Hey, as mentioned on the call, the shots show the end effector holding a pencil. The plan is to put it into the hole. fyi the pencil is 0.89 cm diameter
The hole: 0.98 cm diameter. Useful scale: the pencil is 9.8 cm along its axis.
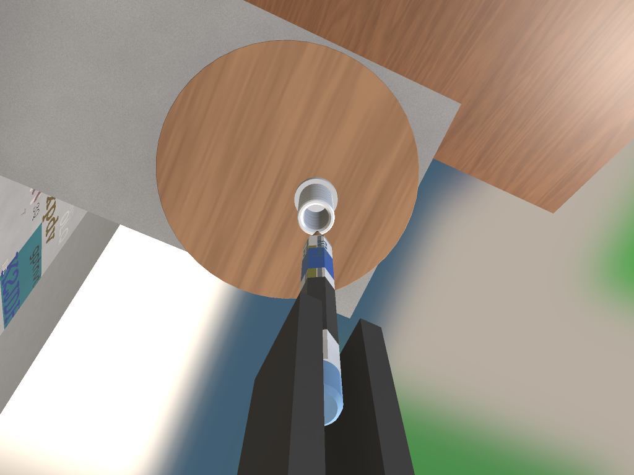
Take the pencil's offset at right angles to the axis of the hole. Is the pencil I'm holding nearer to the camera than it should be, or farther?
It's nearer than it should be.
